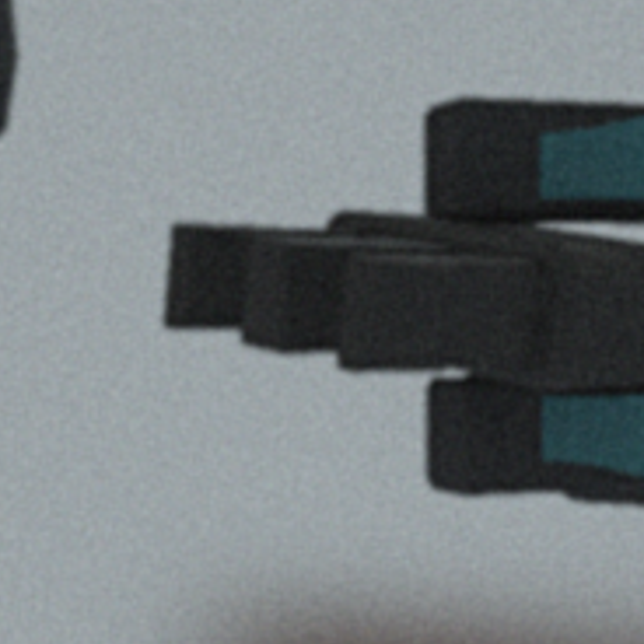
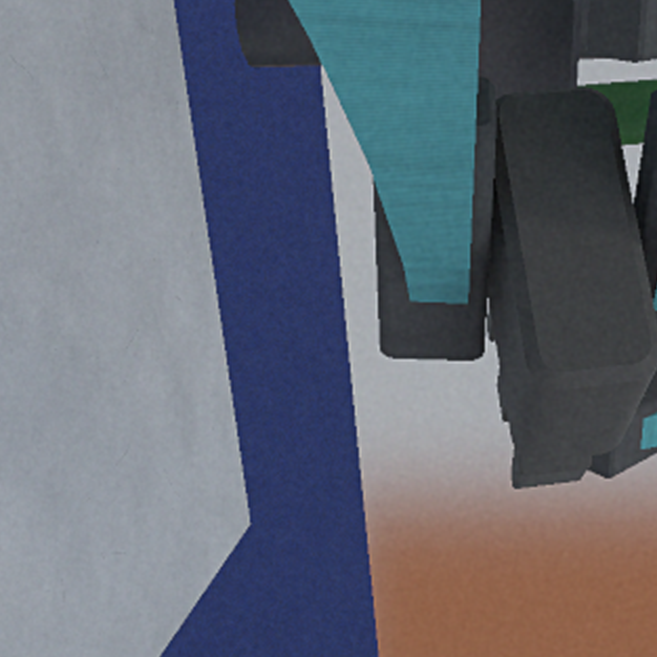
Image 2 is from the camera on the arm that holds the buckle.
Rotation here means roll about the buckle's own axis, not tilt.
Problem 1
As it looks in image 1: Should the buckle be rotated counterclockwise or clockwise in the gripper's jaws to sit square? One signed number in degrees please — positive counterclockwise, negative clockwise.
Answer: +9
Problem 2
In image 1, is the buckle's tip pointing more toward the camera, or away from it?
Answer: Toward
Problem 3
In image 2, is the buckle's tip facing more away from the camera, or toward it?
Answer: Away
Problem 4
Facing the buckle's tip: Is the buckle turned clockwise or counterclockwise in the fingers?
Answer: Clockwise
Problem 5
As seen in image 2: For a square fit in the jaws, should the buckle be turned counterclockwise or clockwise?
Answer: Clockwise
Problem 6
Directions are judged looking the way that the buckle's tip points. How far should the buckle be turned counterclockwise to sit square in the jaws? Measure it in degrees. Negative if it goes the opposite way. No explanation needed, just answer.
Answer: -9
